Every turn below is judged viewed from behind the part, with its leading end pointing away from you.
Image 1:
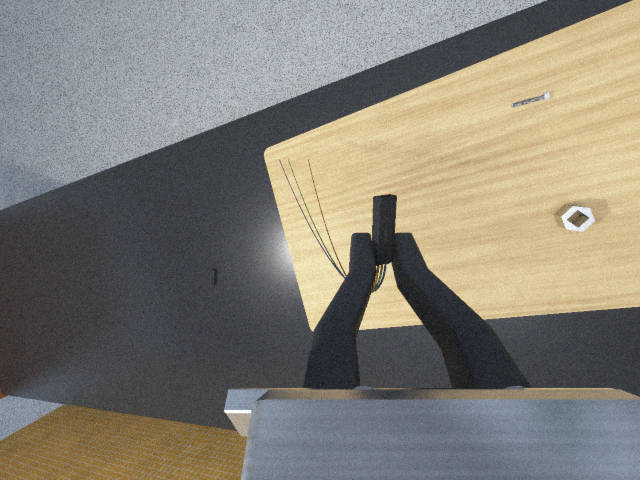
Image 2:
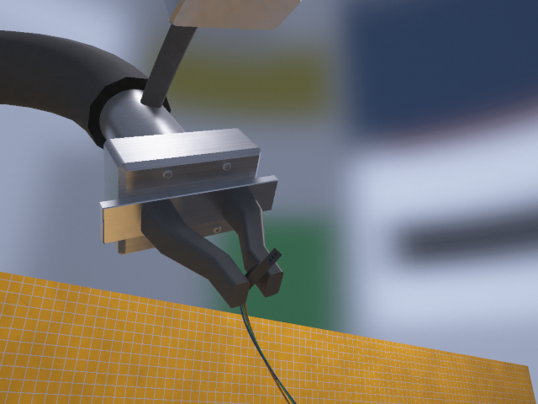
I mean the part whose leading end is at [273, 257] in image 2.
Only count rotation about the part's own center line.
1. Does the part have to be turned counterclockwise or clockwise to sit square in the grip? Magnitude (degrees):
29° counterclockwise
